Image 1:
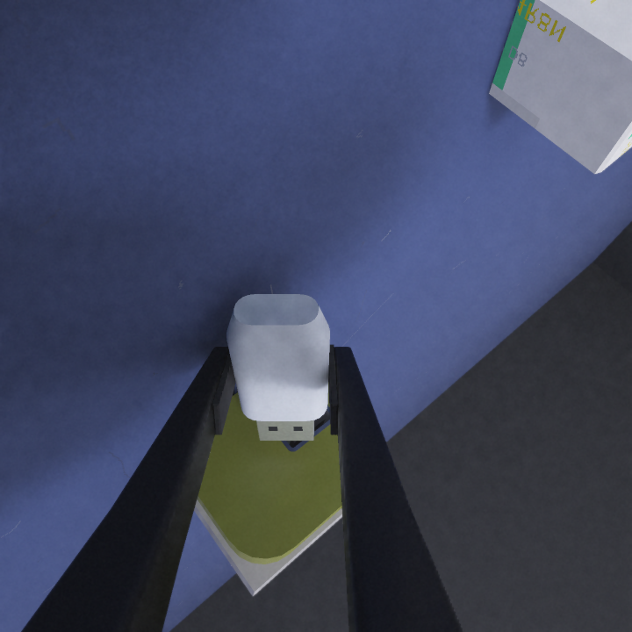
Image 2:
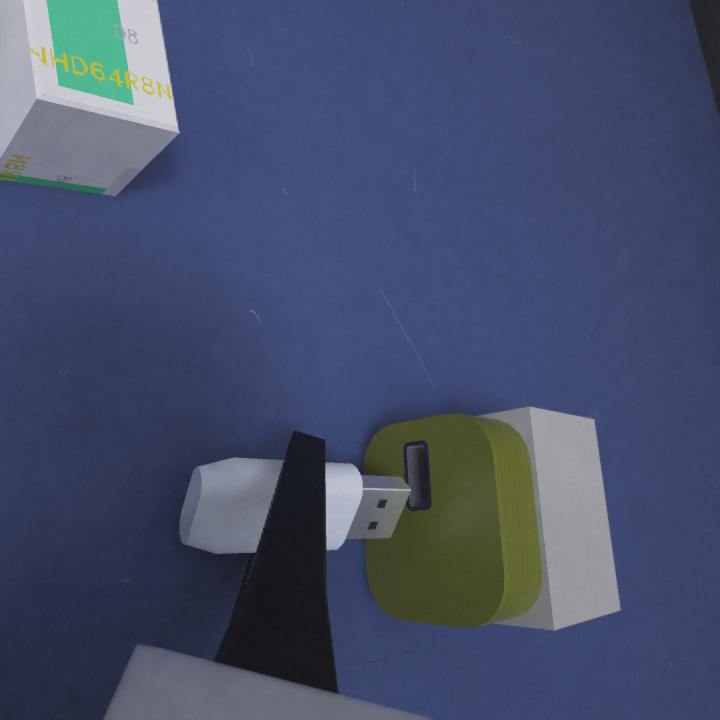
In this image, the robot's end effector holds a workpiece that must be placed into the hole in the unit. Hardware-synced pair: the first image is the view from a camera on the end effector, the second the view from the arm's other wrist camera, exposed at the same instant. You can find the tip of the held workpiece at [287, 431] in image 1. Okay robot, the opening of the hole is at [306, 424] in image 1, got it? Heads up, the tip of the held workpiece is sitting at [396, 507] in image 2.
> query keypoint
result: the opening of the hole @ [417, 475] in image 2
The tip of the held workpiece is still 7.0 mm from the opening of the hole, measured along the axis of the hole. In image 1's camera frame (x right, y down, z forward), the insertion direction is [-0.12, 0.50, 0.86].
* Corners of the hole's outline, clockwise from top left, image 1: [279, 431], [319, 401], [332, 417], [292, 448]
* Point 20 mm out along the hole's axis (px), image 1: [316, 393]
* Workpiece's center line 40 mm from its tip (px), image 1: [276, 315]
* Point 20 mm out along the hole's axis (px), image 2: [347, 472]
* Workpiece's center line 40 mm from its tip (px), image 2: [199, 505]
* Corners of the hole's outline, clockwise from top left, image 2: [406, 446], [424, 444], [428, 505], [409, 506]
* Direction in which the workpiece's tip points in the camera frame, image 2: [0.85, 0.13, 0.51]
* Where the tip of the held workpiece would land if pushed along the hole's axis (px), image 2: [419, 507]
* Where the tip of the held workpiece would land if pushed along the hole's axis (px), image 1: [285, 441]
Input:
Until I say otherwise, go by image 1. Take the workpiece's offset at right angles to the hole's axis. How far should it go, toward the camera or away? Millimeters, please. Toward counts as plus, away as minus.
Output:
-5 mm
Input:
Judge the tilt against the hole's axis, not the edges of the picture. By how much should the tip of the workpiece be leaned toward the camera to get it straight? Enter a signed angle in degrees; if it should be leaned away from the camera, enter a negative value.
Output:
-9°
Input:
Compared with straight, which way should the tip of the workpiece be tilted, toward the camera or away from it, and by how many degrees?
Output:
Away from the camera, 9°
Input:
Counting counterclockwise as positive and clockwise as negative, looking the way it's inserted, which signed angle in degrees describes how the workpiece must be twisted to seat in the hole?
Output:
40°
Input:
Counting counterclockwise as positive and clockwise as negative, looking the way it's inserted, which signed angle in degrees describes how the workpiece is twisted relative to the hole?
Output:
-40°
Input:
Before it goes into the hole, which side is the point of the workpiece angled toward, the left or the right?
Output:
It's angled toward the right.
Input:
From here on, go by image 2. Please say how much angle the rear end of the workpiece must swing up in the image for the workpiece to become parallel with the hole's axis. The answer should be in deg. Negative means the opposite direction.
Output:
-1
